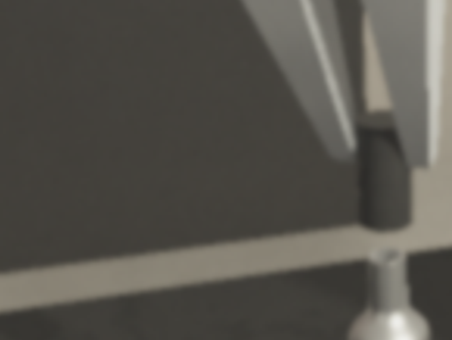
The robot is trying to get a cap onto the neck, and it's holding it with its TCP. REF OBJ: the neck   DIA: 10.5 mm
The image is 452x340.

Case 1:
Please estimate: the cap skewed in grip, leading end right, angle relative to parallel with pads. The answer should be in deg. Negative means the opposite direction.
0.0
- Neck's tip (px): (387, 254)
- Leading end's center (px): (386, 221)
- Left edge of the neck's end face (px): (368, 255)
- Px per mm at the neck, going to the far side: 1.6
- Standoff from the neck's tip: 1.1 cm
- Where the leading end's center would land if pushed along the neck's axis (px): (387, 254)
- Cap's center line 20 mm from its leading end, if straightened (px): (384, 157)
